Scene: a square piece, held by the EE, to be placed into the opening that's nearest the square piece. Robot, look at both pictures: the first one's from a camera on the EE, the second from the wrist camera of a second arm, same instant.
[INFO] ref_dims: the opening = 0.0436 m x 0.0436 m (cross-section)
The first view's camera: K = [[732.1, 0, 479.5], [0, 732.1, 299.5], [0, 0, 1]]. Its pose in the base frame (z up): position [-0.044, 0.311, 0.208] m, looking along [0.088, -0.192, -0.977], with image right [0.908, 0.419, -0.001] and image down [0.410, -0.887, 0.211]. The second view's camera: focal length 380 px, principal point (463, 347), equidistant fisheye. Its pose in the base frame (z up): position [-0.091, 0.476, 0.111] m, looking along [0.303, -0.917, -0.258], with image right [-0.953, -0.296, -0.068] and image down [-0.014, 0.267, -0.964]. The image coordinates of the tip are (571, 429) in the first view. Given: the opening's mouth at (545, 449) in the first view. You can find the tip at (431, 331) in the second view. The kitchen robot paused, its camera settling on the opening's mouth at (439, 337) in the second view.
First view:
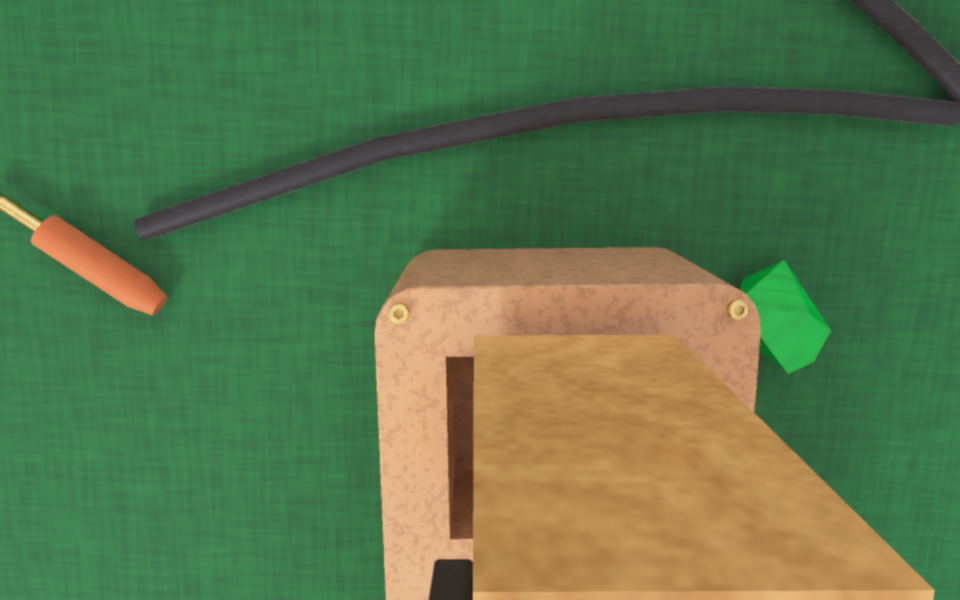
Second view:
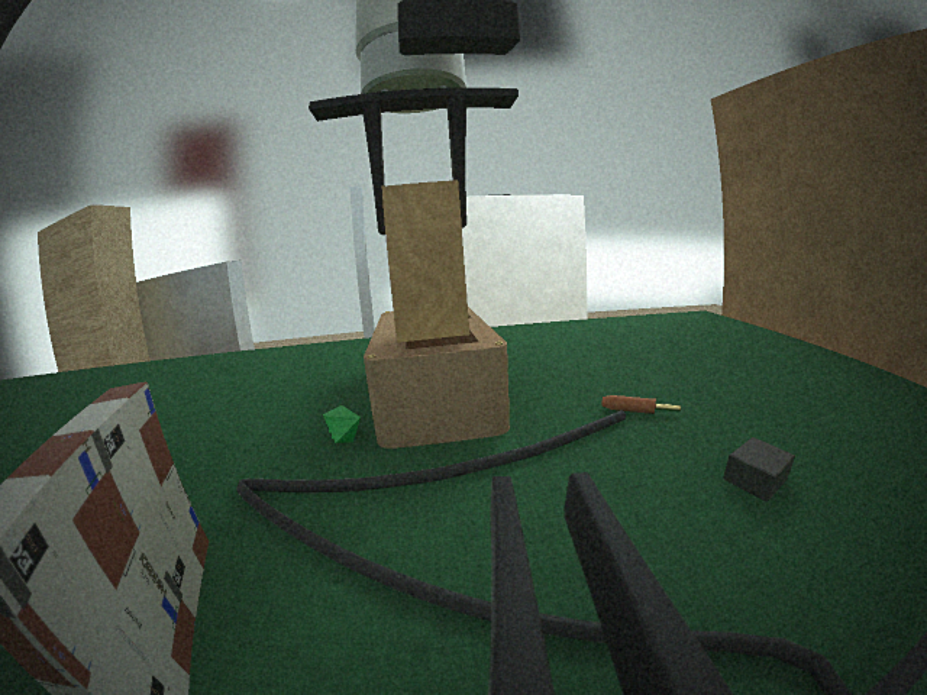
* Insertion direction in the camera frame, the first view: [0.00, -0.21, 0.98]
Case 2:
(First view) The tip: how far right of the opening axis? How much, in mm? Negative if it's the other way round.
6.7
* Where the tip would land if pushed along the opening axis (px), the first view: (568, 418)
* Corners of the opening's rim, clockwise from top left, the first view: (445, 356), (646, 354), (639, 537), (449, 539)
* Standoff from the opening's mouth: 6.2 mm
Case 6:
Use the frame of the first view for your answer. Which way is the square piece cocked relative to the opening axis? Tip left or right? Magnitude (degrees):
0°
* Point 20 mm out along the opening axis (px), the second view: (437, 306)
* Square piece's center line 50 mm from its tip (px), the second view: (424, 249)
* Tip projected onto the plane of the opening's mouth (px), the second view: (432, 340)
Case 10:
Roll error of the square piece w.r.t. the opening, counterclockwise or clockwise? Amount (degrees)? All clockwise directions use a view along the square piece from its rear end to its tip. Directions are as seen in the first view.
Clockwise, 1°
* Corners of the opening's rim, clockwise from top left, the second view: (405, 333), (468, 327), (479, 342), (405, 349)
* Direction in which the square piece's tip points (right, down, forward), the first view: [-0.01, -0.22, 0.98]
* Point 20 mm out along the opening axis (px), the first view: (554, 491)
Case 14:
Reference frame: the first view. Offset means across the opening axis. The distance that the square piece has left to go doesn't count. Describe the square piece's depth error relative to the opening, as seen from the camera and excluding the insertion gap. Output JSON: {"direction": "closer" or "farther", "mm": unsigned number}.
{"direction": "closer", "mm": 5.7}
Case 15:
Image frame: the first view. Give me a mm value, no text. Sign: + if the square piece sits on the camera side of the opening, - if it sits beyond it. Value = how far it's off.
5.7
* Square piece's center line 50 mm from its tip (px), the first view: (616, 563)
